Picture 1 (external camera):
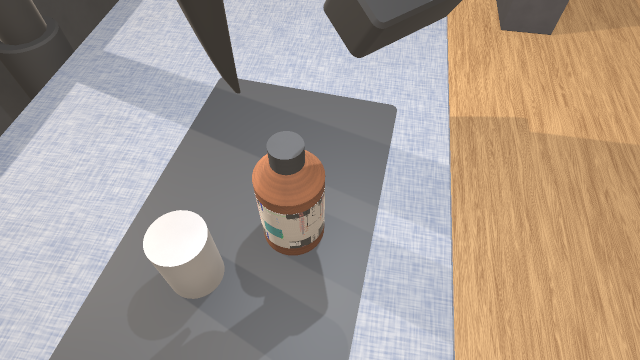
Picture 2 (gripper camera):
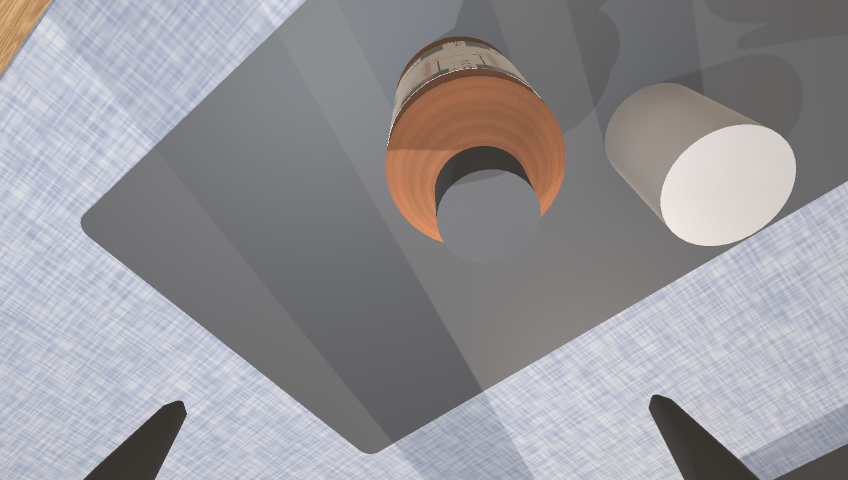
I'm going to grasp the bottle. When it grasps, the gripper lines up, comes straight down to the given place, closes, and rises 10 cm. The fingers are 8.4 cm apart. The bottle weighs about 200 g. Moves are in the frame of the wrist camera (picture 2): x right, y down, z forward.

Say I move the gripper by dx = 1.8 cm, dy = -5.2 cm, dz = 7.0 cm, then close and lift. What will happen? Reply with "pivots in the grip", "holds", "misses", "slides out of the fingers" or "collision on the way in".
holds

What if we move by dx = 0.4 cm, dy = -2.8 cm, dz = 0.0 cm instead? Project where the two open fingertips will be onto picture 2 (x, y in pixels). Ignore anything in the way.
(208, 252) and (673, 247)

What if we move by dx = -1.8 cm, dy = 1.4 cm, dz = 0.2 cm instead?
(95, 477) and (548, 471)

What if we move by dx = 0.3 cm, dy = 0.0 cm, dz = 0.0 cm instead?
(201, 408) and (665, 402)

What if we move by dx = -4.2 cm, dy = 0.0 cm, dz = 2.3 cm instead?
(45, 375) and (420, 370)

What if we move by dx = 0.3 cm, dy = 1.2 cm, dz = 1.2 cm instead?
(226, 451) and (640, 445)

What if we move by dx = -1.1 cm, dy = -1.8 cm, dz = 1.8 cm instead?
(171, 297) and (561, 292)
